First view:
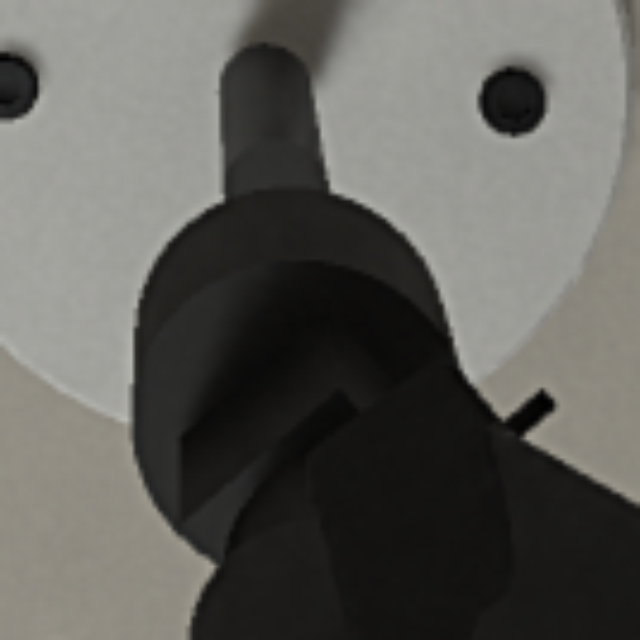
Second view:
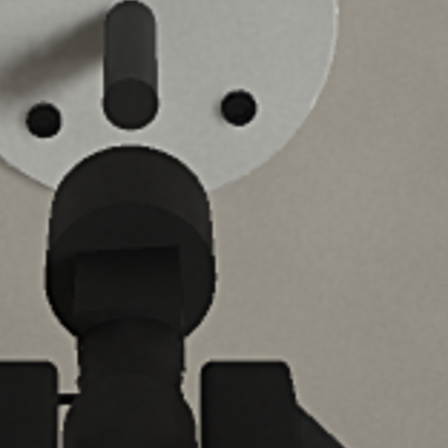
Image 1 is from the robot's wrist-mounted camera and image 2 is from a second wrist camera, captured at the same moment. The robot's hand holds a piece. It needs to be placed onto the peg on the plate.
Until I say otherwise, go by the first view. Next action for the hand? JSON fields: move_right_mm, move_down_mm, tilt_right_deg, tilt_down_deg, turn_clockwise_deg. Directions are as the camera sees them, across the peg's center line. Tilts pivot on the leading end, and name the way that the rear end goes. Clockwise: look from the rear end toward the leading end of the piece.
{"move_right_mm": 0.1, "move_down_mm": 0.2, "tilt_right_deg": 0, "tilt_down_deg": 0, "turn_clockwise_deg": 0}
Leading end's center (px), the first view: [290, 336]
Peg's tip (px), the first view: [276, 191]
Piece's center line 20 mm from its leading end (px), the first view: [306, 481]
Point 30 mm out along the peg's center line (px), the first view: [294, 355]
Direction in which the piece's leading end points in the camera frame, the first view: [0.08, -0.10, 0.99]
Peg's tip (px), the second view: [130, 104]
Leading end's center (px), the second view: [130, 217]
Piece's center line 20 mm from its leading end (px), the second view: [130, 319]
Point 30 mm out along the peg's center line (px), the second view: [130, 226]
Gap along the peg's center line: 27.6 mm
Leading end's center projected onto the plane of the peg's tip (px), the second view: [130, 106]
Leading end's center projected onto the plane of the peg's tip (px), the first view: [274, 188]

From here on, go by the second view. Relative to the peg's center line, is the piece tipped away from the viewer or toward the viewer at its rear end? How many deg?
0.0°

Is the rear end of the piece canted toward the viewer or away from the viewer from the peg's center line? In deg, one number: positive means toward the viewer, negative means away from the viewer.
0.0
